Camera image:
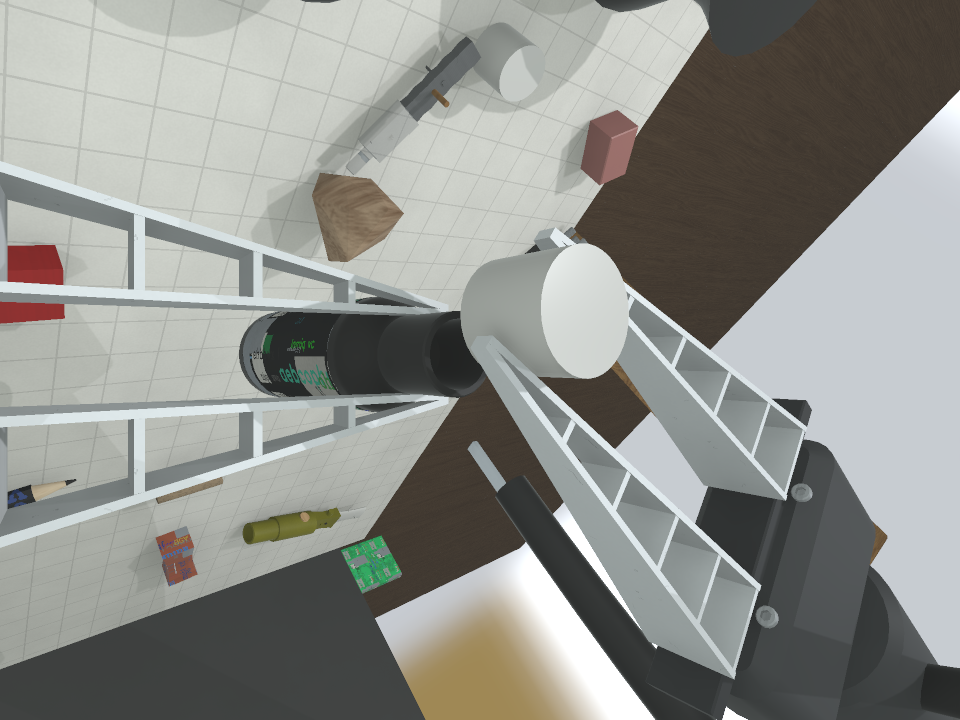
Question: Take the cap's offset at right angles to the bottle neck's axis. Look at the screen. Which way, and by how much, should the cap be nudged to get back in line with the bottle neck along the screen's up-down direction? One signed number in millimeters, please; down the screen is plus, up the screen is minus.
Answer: +7.1 mm

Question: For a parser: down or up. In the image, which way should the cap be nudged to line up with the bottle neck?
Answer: down

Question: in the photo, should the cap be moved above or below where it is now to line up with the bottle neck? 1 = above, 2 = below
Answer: 2

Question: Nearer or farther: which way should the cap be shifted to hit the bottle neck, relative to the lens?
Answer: Nearer

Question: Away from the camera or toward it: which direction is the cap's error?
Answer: Away from the camera.
